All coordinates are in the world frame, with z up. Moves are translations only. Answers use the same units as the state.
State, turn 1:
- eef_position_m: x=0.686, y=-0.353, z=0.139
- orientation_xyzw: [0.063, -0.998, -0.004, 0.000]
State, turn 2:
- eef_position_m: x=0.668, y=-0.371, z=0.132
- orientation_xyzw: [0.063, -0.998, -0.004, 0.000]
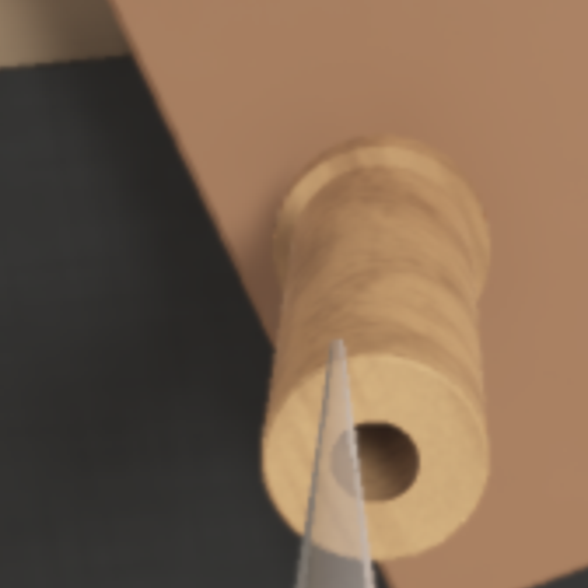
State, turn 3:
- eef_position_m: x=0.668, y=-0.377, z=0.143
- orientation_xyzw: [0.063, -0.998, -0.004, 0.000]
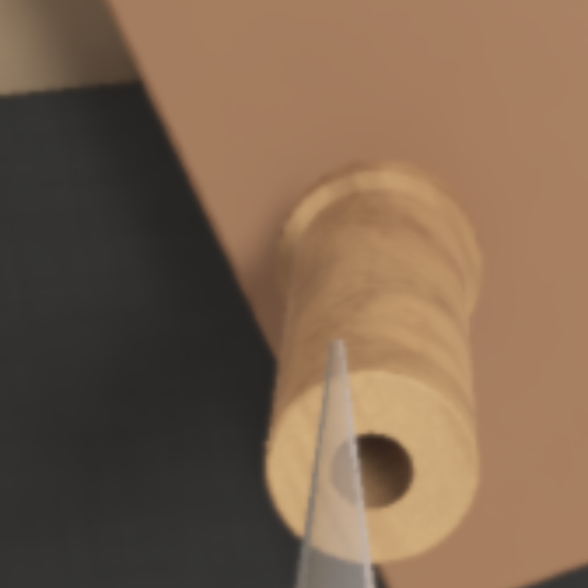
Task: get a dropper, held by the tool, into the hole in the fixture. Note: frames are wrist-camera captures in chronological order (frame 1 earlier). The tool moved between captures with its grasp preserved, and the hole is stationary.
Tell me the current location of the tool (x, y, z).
x=0.668, y=-0.377, z=0.143

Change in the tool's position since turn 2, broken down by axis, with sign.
x=0.000, y=-0.006, z=0.011
